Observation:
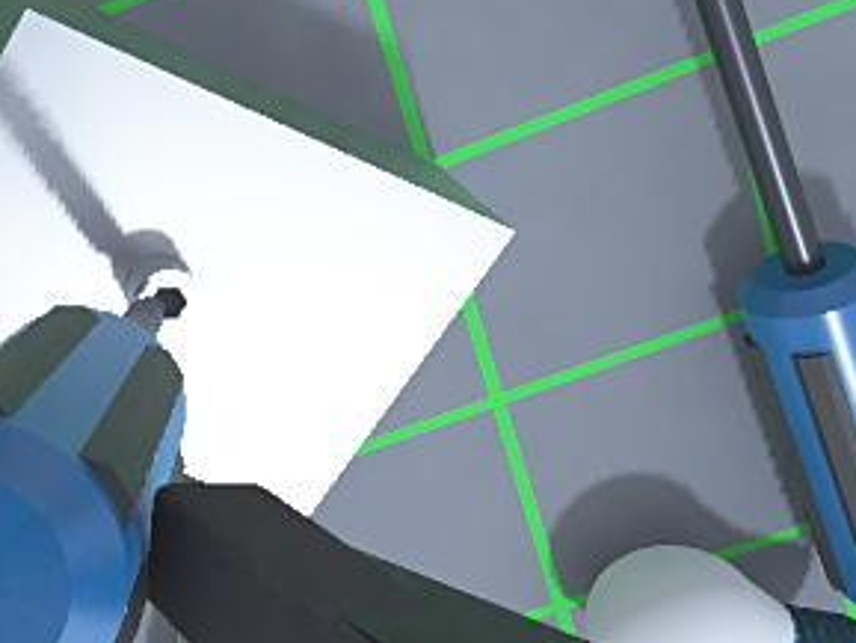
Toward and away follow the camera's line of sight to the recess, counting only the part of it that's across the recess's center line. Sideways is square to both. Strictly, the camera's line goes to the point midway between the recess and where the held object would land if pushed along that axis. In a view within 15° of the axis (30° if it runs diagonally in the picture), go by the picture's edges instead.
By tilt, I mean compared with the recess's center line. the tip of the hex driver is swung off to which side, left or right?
right
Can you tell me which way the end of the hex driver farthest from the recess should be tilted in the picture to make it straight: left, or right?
Right
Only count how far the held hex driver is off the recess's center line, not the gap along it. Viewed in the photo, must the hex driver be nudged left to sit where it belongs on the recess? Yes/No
No
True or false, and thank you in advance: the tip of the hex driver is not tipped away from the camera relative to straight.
False
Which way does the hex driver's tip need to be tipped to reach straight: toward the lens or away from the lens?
Toward the lens, by 22.8°.
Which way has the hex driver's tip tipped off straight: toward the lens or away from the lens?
Away from the lens, by 22.8°.
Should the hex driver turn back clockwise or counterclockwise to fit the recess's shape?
clockwise
